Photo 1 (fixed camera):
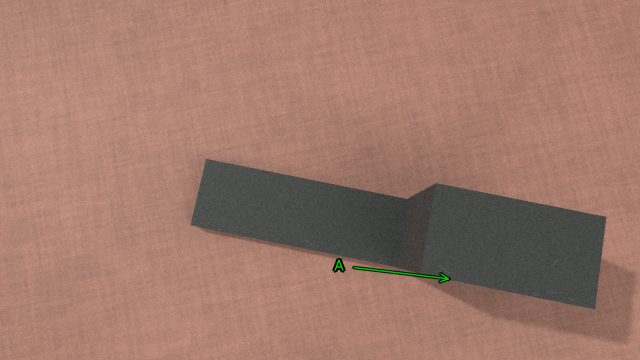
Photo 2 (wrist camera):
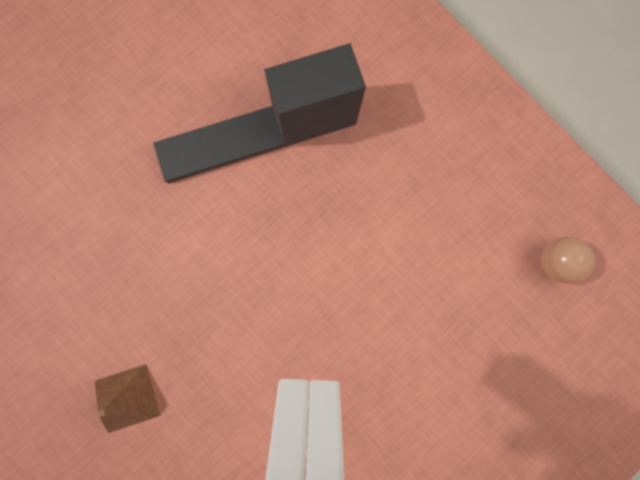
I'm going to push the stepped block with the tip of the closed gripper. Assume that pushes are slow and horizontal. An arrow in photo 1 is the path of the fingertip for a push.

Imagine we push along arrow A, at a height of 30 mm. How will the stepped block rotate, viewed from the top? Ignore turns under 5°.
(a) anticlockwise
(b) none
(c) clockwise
a
